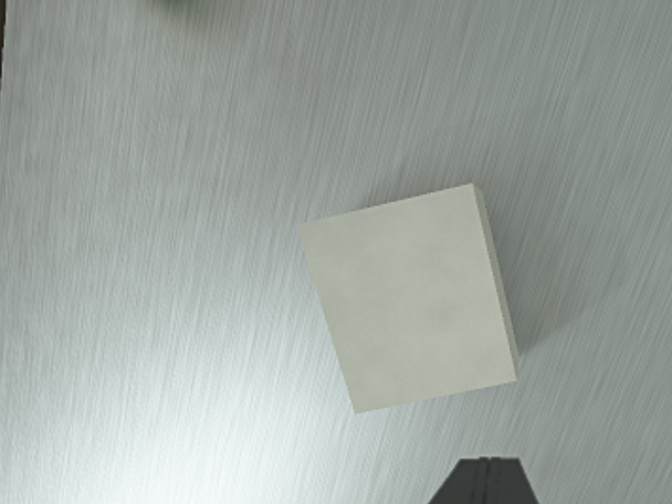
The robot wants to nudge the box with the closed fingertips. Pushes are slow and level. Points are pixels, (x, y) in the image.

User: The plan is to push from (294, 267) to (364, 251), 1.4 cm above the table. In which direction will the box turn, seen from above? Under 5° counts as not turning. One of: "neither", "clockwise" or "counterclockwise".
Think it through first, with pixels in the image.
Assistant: In the image, it goes mostly right.
The center of mass is at (420, 299). Projected to the push's height, it's at (425, 296).
The push's line passes above the center of mass.
Pushing right, above the center of mass, turns it clockwise.
Answer: clockwise
